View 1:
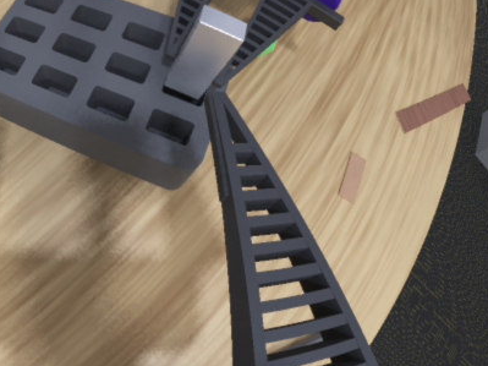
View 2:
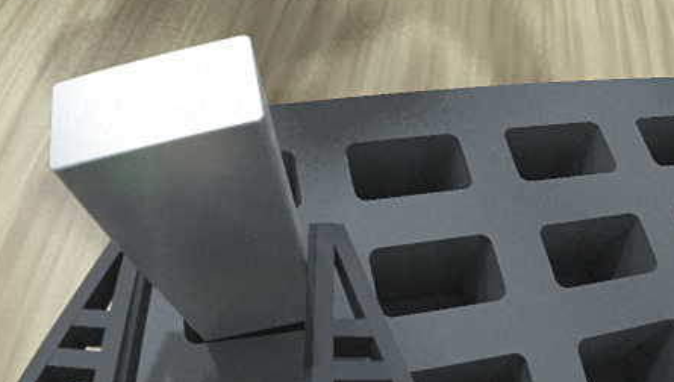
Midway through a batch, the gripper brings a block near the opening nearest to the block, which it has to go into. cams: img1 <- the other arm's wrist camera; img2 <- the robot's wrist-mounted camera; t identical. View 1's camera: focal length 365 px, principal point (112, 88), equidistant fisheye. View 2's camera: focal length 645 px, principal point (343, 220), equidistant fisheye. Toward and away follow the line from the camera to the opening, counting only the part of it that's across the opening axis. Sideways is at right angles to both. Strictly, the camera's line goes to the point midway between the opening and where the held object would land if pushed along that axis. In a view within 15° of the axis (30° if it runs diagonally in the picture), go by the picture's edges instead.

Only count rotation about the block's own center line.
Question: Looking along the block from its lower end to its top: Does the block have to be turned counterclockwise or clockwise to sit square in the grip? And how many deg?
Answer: 12° counterclockwise
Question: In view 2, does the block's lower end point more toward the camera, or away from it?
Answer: Away
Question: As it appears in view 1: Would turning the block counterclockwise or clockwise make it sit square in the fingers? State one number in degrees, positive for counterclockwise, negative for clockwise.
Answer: -12
